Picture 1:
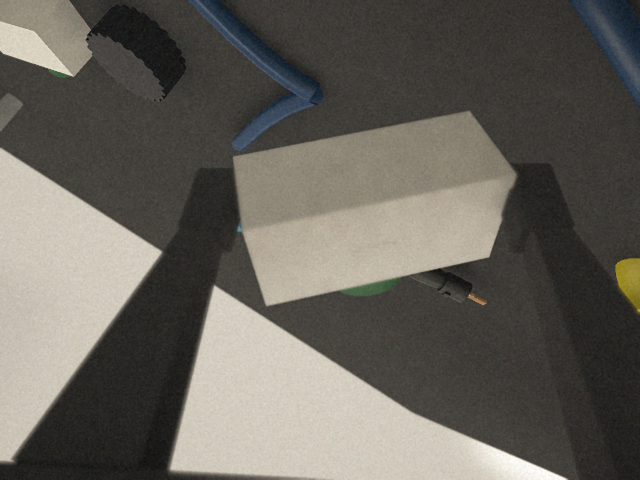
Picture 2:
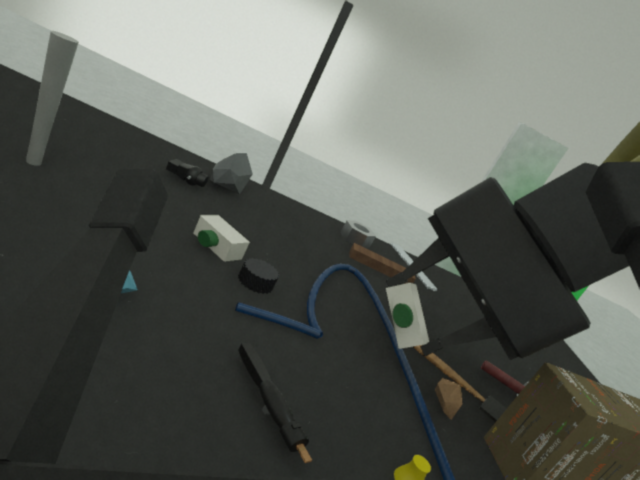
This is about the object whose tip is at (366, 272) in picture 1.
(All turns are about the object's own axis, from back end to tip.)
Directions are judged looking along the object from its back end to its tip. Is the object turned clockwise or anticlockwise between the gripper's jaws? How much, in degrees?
Anticlockwise, 15.6°

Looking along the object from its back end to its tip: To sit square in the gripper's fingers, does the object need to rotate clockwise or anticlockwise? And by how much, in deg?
Clockwise, 15.6°

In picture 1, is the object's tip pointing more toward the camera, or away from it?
Away

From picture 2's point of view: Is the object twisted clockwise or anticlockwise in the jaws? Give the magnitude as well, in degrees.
Clockwise, 15.6°

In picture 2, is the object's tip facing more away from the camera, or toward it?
Toward
